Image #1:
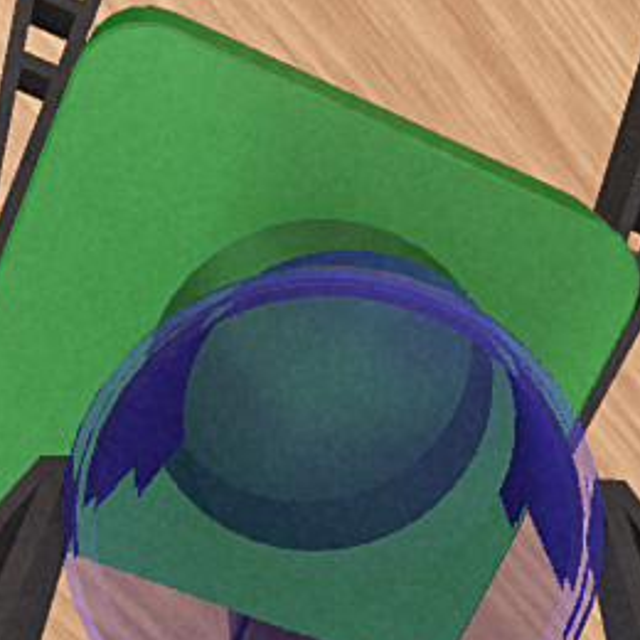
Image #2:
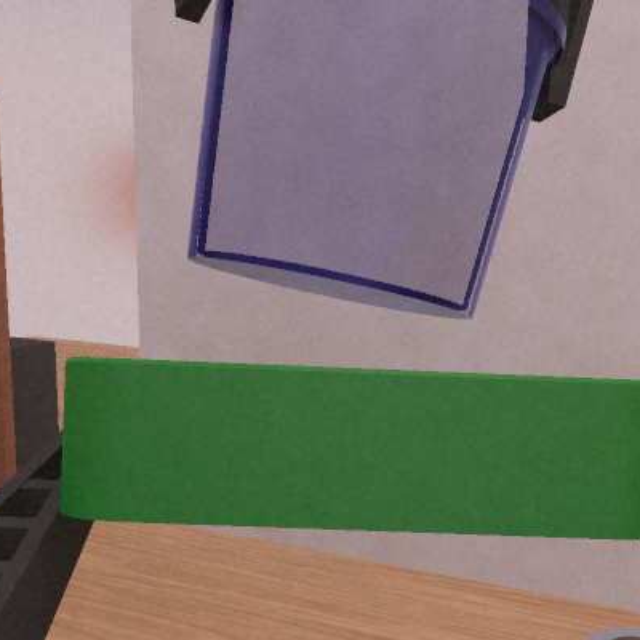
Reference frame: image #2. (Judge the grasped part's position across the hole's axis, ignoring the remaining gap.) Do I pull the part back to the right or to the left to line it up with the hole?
right
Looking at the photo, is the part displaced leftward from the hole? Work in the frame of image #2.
Yes
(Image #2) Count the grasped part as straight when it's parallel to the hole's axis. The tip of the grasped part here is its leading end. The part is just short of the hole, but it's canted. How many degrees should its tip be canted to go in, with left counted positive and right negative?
-9°
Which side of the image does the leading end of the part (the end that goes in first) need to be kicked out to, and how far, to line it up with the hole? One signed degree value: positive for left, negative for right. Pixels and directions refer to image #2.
-9°
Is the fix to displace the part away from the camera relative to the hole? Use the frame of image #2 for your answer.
Yes
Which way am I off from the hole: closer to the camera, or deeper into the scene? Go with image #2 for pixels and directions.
Closer to the camera.
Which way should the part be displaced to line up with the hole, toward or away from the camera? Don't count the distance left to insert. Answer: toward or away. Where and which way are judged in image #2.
away
